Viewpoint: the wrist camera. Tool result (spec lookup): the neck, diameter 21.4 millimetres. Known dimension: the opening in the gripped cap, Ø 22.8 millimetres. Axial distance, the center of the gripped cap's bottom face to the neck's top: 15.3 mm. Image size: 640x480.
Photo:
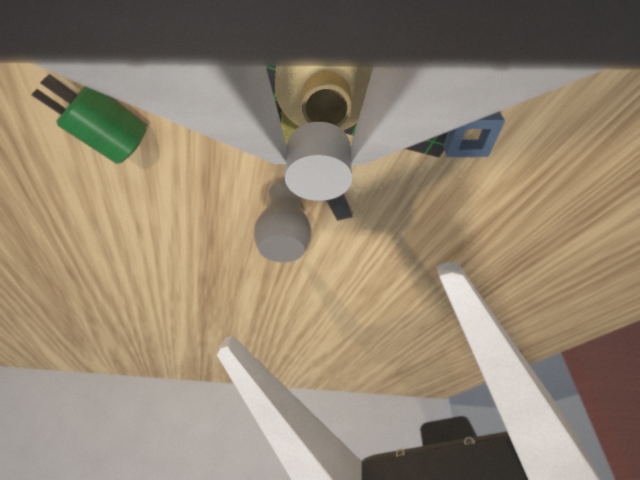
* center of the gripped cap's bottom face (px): (318, 146)
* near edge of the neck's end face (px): (326, 85)
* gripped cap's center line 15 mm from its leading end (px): (318, 174)
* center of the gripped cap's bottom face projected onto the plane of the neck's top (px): (318, 124)
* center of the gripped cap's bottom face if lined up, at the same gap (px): (327, 130)
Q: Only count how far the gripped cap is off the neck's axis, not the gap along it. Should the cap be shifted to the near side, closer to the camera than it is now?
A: Yes
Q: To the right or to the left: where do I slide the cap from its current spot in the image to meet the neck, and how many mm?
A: To the right, 3 mm
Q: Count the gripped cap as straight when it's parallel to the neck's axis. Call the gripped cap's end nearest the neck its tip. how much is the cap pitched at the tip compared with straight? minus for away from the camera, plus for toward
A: +6°
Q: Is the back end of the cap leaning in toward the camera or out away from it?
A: away
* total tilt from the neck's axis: 6°
